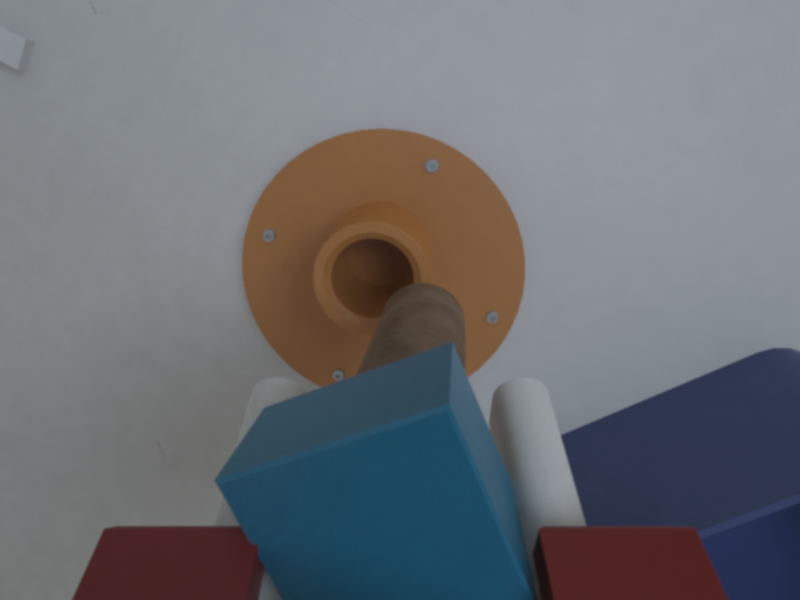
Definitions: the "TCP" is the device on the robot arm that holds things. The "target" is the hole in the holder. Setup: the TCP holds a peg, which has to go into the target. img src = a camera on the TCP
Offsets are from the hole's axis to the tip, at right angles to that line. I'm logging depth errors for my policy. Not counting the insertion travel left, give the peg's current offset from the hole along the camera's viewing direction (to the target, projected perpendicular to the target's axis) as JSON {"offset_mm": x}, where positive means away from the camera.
{"offset_mm": 5.9}
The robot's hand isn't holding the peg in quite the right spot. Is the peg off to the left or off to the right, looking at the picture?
It's off to the right.
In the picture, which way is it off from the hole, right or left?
right
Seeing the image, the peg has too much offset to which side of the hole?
The right
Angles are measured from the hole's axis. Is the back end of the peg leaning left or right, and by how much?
Left, 4°
